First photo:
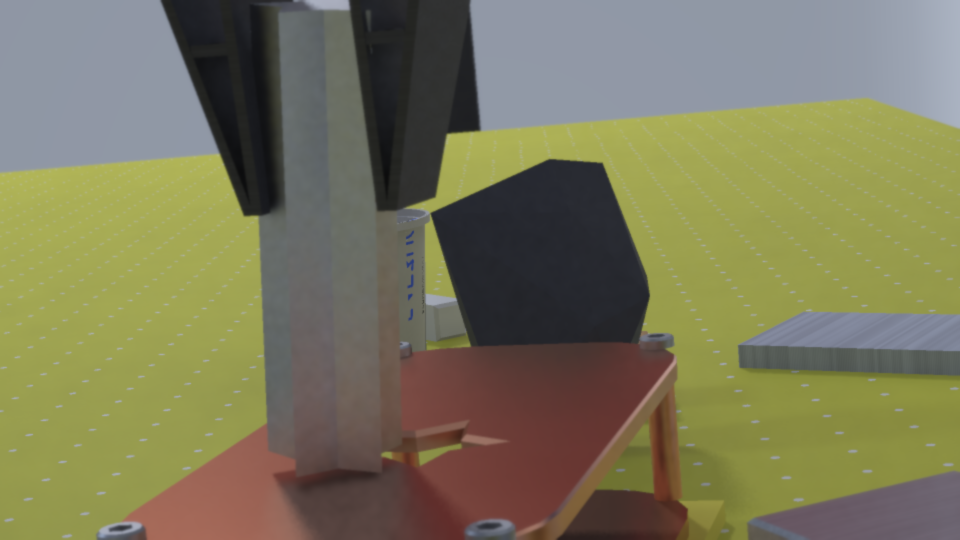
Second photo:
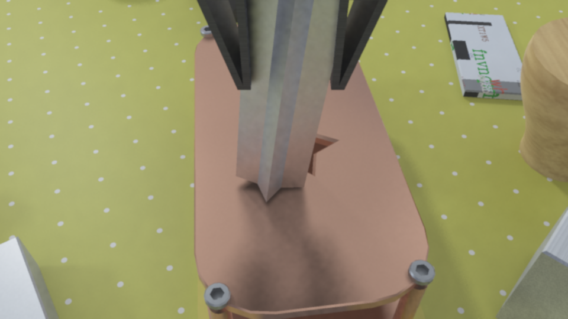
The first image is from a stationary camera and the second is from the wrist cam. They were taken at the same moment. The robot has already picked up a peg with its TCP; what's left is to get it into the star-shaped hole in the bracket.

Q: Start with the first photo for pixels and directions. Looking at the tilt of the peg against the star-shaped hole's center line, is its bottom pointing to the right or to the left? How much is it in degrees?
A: Left, 4 degrees

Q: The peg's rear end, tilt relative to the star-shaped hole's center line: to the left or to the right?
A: Right

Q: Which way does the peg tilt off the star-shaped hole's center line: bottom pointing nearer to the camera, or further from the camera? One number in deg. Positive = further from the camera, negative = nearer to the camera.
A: 6

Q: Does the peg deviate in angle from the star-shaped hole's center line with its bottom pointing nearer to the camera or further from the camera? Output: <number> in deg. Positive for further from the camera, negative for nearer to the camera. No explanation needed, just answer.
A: 6

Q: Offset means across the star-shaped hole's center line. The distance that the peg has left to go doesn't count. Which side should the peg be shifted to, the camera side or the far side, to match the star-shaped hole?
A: The far side, 8.7 mm.
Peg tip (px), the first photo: x=336, y=454
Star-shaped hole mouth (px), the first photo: x=416, y=443
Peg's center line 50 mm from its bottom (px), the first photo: x=325, y=103
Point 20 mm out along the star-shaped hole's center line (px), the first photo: x=403, y=308
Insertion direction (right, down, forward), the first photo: [0.09, 0.98, 0.15]
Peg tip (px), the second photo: x=271, y=173
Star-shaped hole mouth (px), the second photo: x=293, y=144
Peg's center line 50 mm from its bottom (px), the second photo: x=293, y=20
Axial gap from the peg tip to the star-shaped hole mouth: 1.6 mm
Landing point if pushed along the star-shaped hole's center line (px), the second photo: x=271, y=176
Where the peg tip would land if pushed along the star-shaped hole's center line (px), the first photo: x=337, y=465
